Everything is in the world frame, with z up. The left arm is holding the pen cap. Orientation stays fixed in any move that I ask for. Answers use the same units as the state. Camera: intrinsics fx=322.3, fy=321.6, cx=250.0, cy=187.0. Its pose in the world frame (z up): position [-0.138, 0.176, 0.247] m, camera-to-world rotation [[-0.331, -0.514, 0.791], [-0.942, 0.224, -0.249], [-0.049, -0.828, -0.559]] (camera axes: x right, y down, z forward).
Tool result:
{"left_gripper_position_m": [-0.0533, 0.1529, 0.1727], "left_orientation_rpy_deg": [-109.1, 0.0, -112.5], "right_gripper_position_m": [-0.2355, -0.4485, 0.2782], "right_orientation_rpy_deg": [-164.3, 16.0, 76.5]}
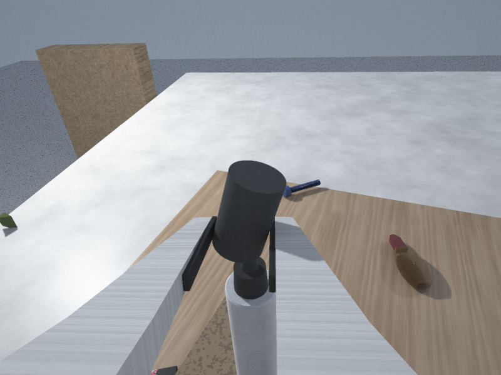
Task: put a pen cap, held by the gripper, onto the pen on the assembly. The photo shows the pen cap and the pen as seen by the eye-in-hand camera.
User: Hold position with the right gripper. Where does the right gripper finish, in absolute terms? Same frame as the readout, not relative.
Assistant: [-0.2355, -0.4485, 0.2782]
